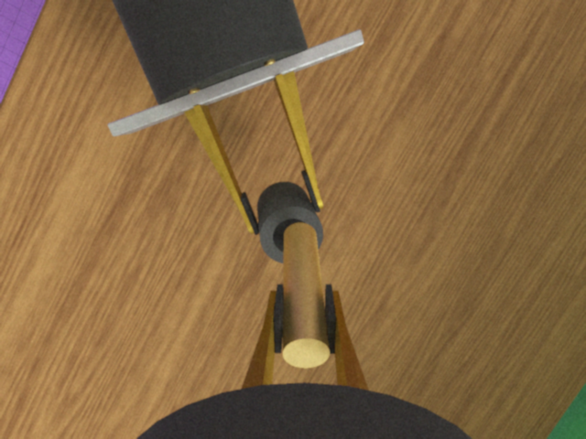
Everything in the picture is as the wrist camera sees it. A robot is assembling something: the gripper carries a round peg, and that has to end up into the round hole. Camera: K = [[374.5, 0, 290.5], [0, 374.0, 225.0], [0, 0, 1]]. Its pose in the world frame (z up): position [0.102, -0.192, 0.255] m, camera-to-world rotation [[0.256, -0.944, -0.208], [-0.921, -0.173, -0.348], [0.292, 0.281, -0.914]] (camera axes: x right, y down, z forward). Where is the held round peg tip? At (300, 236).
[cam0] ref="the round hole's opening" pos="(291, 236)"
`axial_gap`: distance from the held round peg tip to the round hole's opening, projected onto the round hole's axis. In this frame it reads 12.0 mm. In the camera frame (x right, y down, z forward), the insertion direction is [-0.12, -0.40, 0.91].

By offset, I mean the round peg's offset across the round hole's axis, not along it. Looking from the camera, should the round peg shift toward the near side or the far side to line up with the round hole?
Far side
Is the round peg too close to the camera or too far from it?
Too close
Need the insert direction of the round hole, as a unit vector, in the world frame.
[0.16, -0.14, -0.98]
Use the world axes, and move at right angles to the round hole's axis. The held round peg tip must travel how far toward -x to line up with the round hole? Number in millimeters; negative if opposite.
6.0
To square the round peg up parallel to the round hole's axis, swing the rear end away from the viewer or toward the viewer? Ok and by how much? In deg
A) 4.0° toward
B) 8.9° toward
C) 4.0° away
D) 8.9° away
B
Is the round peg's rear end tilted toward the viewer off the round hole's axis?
no
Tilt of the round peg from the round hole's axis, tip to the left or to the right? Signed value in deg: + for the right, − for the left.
8.8
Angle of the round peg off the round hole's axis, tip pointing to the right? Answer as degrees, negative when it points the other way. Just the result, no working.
8.8
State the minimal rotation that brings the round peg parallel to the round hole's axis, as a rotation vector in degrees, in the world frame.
[3, 12, -1]
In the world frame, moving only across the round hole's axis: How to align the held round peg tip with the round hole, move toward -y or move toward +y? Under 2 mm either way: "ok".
ok
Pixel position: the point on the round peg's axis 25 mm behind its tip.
(301, 272)
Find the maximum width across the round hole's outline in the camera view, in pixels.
38
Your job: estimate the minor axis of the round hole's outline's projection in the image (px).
34
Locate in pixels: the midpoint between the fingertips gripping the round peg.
(304, 299)
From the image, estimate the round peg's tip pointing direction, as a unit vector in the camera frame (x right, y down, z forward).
[-0.01, -0.57, 0.82]
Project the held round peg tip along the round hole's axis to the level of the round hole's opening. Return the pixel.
(296, 225)
